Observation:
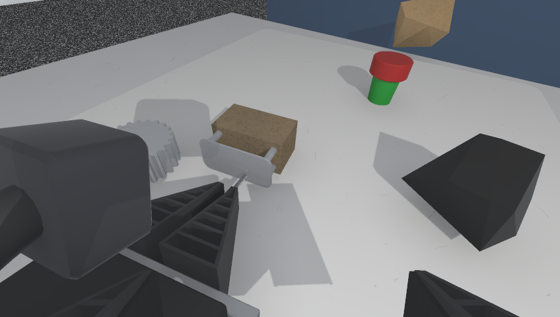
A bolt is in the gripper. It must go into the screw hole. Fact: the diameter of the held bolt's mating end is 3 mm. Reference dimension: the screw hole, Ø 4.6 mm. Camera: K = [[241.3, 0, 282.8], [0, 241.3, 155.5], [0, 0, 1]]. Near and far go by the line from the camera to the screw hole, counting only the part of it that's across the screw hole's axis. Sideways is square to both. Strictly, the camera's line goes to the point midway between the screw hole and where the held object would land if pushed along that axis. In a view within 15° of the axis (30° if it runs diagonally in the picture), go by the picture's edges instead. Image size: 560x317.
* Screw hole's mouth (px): (247, 169)
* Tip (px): (245, 174)
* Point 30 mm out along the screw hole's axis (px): (224, 202)
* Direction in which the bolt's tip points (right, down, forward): [0.44, -0.60, 0.67]
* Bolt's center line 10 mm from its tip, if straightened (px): (238, 185)
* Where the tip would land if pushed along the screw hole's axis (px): (248, 172)
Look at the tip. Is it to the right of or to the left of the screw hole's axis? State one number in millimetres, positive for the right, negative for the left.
1.1
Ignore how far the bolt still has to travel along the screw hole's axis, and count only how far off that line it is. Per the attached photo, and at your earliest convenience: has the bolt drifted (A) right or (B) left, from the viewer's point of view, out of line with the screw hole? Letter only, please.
A
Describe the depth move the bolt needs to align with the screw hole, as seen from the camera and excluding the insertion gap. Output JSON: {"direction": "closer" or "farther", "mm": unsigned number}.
{"direction": "closer", "mm": 2.0}
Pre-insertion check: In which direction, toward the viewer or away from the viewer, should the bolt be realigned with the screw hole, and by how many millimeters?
Toward the viewer, 2.0 mm
